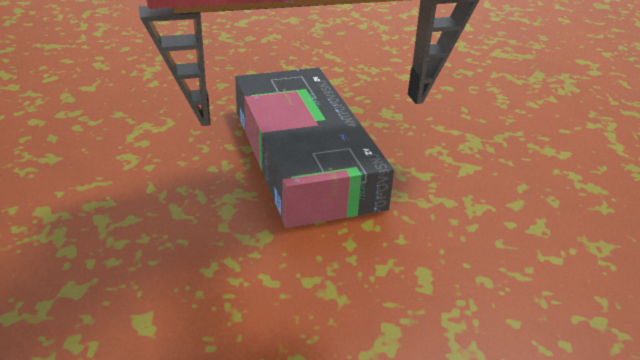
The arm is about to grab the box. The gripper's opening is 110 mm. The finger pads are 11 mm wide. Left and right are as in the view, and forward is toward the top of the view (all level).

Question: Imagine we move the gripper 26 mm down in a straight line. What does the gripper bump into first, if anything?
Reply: Nothing
